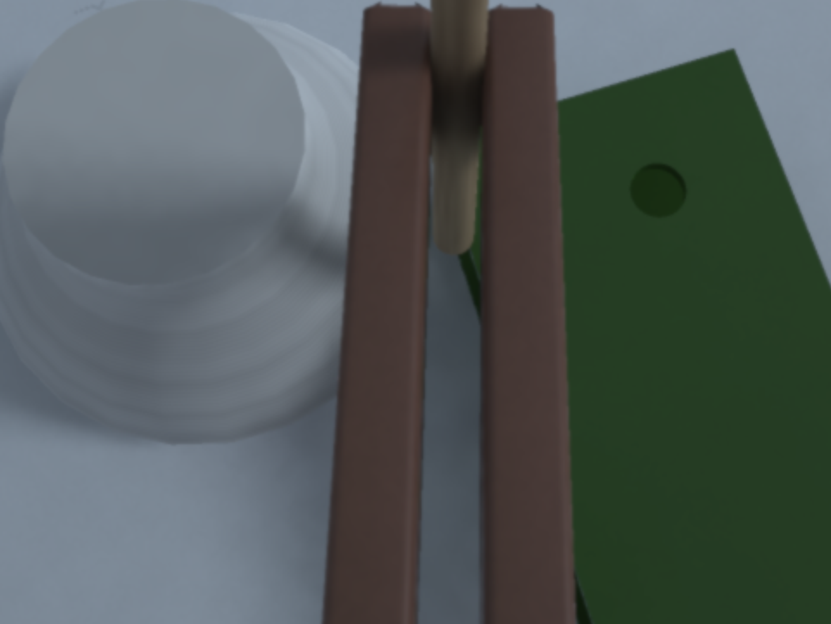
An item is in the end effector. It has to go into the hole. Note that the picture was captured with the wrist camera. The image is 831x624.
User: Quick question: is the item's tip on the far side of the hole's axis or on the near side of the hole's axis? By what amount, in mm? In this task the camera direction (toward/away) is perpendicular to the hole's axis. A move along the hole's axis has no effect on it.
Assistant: 11.7 mm to the near side
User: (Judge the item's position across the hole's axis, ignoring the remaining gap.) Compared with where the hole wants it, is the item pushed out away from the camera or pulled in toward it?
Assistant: Pulled in
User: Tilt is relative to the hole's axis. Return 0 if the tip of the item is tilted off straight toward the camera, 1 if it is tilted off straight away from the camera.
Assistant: 0
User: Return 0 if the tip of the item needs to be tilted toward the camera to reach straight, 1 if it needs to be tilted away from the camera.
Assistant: 1
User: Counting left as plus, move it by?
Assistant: -20.7 mm
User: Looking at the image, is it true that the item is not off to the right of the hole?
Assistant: Yes
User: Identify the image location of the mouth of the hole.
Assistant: [658, 190]
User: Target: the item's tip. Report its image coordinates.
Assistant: [453, 235]
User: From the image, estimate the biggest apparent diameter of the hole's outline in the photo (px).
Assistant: 57
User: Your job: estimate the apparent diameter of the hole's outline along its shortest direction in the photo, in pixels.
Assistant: 53
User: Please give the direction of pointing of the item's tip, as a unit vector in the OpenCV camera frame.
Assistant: [-0.01, 0.41, 0.91]
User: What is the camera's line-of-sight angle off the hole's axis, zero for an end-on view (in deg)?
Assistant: 18
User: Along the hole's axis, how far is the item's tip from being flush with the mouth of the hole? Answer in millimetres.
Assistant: 0.4 mm
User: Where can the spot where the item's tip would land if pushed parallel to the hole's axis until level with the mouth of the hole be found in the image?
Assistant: [453, 236]
